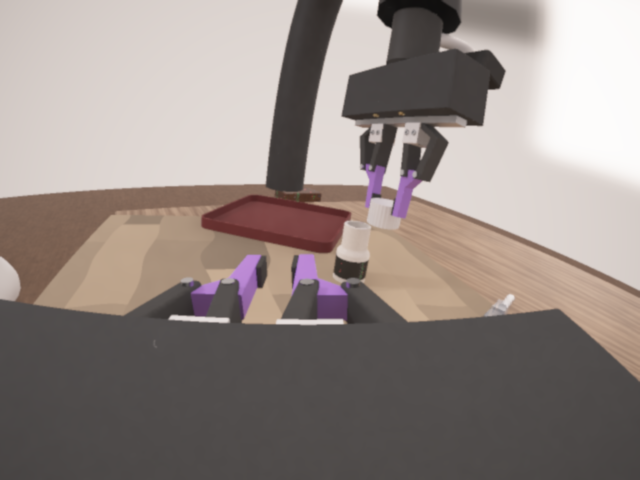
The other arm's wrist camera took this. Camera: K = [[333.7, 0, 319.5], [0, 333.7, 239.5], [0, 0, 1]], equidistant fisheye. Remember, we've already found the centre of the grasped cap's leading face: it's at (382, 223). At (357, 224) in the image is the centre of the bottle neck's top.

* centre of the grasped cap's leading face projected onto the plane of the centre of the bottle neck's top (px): (382, 225)
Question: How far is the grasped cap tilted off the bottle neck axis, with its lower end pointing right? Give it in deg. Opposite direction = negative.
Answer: -1
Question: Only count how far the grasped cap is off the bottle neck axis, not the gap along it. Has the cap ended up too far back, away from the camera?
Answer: Yes
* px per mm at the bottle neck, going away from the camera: 0.3
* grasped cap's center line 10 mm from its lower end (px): (385, 212)
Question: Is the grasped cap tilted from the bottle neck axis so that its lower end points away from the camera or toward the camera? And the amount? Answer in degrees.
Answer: away, 1 deg
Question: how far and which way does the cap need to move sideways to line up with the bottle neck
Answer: 20.9 mm left
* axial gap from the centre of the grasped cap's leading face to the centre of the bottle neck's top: 1.5 mm
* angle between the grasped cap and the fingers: 9 deg
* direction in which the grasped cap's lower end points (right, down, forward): [-0.14, 0.93, 0.35]
